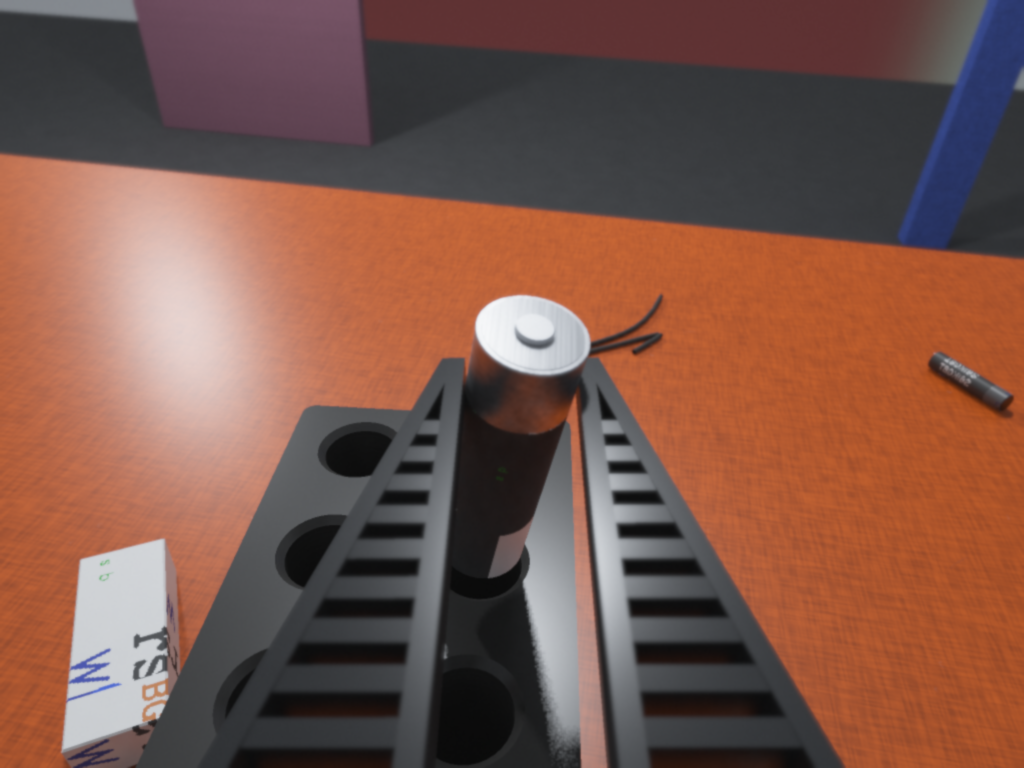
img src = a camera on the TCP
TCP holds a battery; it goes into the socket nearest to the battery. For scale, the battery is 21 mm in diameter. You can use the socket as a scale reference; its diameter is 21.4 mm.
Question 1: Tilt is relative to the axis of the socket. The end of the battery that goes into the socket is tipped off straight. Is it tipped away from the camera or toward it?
away
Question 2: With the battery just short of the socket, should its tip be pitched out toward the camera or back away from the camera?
Out toward the camera
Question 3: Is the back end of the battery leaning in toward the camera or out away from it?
toward
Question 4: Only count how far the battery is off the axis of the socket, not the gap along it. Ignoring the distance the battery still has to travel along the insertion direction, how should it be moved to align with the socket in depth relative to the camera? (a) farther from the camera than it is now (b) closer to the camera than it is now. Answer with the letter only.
a
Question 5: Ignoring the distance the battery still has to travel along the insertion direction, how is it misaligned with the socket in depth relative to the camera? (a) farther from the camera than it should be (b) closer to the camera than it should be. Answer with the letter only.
b
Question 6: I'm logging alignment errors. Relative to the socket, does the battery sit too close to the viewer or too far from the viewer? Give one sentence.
It sits too close to the viewer.
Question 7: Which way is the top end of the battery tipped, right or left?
It's tipped right.
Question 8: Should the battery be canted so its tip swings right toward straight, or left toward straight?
Right
